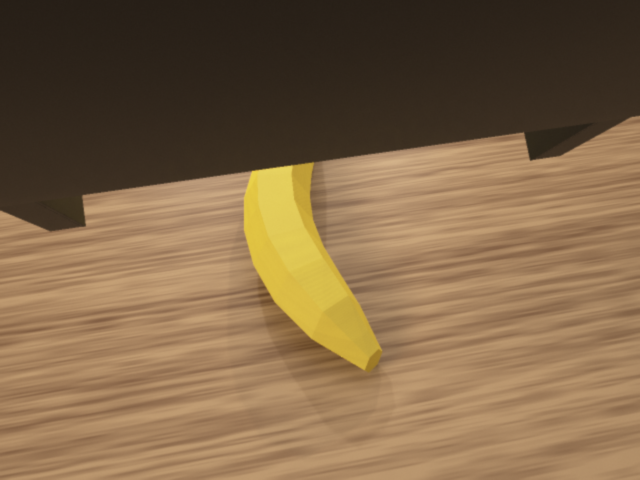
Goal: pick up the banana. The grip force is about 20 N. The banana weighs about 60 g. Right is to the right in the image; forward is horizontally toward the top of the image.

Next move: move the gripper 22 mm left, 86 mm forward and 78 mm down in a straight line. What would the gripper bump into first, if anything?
Nothing
